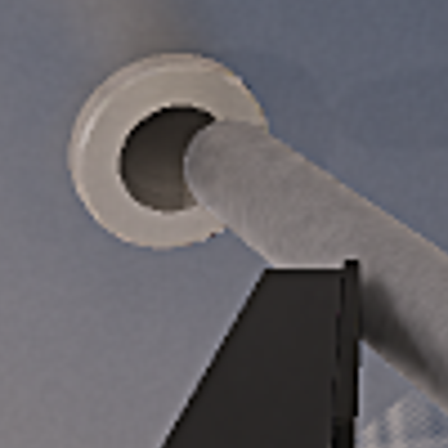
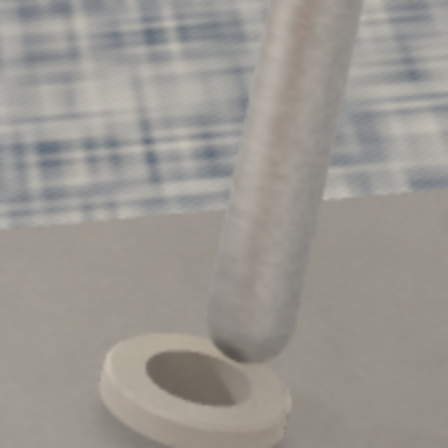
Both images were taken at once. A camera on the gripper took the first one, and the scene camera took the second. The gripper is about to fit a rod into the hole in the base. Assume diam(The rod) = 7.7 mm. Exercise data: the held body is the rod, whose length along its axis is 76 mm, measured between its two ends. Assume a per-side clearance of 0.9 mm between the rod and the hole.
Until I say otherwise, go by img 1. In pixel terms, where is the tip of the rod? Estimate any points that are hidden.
(221, 158)

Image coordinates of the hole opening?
(175, 159)

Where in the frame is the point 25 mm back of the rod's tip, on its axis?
(304, 222)

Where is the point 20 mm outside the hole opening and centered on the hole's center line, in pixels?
(245, 263)

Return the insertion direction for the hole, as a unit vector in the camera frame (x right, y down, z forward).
[-0.35, -0.38, 0.86]

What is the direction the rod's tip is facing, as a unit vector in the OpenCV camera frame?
[-0.33, -0.17, 0.93]

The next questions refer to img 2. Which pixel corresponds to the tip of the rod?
(242, 361)

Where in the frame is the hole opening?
(199, 378)

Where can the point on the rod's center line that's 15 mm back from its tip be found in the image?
(277, 189)

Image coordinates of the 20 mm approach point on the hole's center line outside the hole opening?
(254, 165)

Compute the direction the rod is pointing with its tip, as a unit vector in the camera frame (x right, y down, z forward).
[-0.18, 0.97, 0.18]

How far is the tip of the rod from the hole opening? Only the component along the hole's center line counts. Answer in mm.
2.1 mm

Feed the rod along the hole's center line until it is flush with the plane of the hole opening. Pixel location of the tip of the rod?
(236, 383)

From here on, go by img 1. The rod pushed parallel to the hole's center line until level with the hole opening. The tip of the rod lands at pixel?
(213, 148)

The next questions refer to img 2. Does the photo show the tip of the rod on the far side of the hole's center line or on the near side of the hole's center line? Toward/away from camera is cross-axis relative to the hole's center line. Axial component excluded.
Far side

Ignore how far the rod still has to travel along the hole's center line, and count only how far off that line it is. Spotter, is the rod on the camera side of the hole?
No

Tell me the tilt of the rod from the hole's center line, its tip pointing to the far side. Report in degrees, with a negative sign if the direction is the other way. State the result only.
-12

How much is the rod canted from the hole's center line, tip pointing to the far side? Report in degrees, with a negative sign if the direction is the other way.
-12
